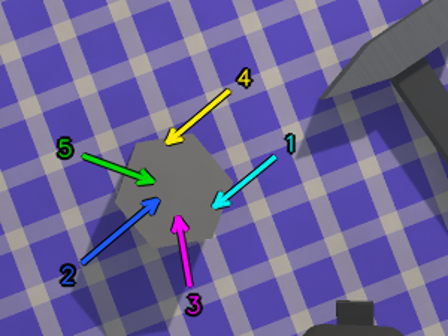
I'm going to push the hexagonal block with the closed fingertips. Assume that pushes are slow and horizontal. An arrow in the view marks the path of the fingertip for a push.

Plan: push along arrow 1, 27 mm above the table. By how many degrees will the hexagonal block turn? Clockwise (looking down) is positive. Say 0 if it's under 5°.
27
